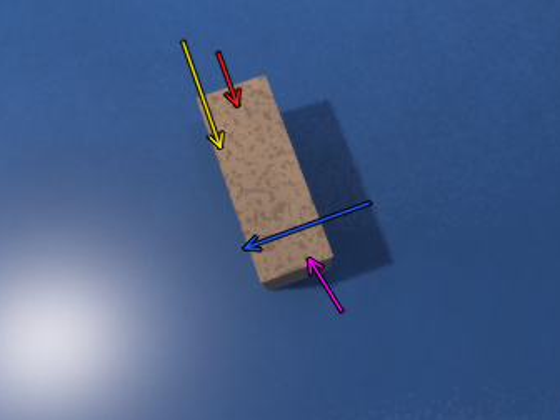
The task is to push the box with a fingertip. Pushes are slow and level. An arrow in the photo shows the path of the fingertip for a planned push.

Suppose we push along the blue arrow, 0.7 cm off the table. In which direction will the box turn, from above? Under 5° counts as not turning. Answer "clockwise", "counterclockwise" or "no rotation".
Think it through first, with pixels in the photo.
The push goes from (369, 203) to (245, 247).
In the photo, it goes mostly left.
The center of mass is at (267, 189). Projected to the push's height, it's at (269, 196).
The push's line passes below the center of mass.
Pushing left, below the center of mass, turns it clockwise.
Answer: clockwise
